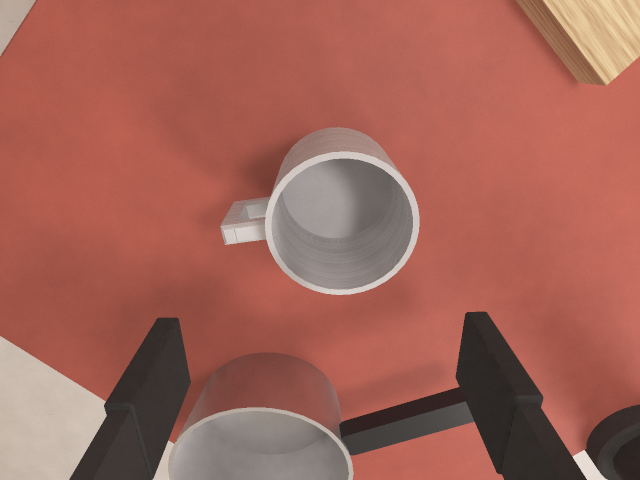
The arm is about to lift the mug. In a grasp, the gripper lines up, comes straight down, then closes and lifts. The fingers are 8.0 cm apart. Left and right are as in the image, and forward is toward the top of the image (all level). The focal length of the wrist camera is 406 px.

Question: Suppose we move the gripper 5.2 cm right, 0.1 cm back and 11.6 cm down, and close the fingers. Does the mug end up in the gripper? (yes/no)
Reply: yes

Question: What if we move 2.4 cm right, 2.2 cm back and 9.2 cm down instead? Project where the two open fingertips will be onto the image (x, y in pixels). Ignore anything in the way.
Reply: (290, 268) and (443, 265)

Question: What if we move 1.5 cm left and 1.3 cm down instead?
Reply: (152, 323) and (401, 319)

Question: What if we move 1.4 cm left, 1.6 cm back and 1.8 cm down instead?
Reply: (167, 354) and (398, 349)
